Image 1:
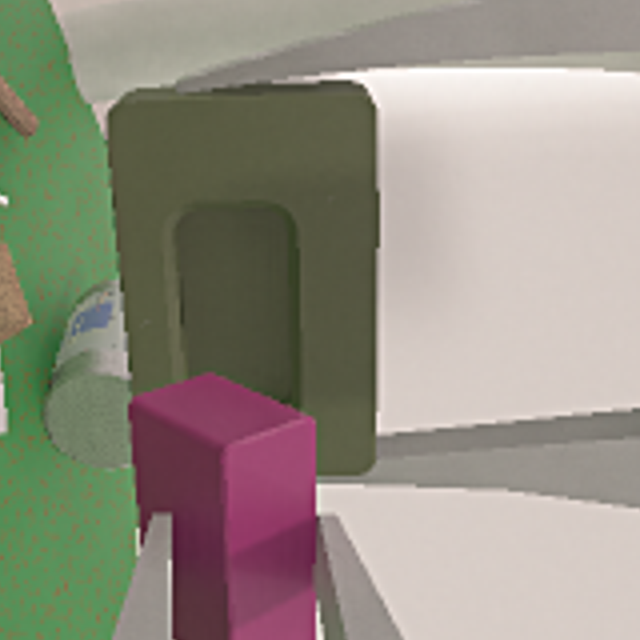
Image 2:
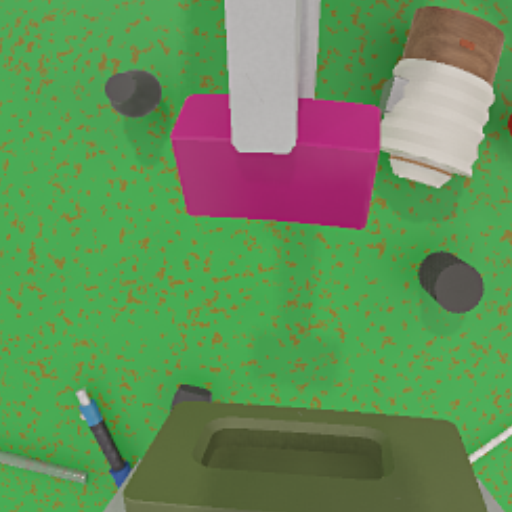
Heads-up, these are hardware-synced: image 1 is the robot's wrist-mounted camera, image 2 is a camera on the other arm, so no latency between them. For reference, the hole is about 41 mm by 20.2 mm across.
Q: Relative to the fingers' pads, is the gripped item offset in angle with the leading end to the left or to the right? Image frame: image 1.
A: left
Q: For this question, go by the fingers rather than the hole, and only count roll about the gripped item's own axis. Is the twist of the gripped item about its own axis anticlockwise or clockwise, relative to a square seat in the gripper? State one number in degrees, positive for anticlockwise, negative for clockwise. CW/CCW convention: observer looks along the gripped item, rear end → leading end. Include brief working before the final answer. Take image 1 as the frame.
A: Across its leading end, its midline runs from (171, 386) to (187, 604)
Square in the fingers, that would run from (180, 383) to (179, 607)
So it's rolled about 5° anticlockwise
So: 5
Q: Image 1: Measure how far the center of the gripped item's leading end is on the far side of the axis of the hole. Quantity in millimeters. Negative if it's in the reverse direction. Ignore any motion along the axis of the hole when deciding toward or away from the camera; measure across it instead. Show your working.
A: Image 1: leading end at (180, 501), hole at (234, 320)
Image 2: leading end at (279, 197), hole at (294, 445)
Let g be the gap along the axis, d the offset away from image 1's camera, and s the offset to the right in image 1
s ≈ -3.4 mm
In image 1 it looks 25.8 mm out along the axis: 0.37 g + 0.93 d + 0.02 s = 25.8
In image 2 it looks 49.9 mm out along the axis: 0.87 g + 0.13 d - 0.48 s = 49.9
Solving: g = 54.6 mm, d = 6.1 mm
So: 6.1
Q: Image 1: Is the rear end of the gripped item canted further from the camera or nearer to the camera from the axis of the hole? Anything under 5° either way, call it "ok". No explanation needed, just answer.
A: nearer
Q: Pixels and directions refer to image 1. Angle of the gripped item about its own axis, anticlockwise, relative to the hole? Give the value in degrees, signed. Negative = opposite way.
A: -1
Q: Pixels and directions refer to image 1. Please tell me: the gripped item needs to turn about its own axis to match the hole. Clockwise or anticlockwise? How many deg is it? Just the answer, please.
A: anticlockwise, 1°
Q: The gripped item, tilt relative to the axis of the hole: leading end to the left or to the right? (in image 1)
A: left
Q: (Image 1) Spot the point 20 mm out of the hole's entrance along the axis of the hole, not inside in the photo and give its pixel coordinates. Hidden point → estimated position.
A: (227, 364)
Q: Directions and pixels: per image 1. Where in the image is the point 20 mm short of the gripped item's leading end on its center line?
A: (271, 558)
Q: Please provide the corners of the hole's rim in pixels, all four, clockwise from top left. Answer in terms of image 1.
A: (171, 214), (286, 210), (292, 419), (186, 421)
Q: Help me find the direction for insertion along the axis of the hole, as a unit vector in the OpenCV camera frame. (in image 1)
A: [0.09, -0.53, 0.84]
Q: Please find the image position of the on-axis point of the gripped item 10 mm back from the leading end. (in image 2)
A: (278, 160)
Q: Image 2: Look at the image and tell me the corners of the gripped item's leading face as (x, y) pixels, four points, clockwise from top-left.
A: (202, 171), (366, 184), (363, 230), (187, 215)
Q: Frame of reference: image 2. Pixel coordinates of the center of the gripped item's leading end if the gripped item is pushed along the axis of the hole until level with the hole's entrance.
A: (273, 434)
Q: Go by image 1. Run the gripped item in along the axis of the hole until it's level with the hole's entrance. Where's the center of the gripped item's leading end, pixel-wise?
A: (210, 347)
